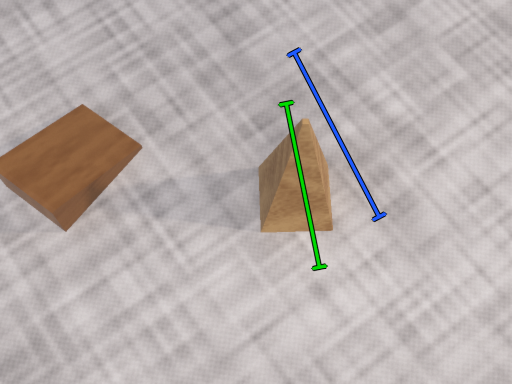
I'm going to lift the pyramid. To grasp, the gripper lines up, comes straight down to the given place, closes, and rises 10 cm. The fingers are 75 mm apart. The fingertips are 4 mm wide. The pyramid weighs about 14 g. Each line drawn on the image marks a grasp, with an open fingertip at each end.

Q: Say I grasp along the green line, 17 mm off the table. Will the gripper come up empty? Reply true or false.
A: false
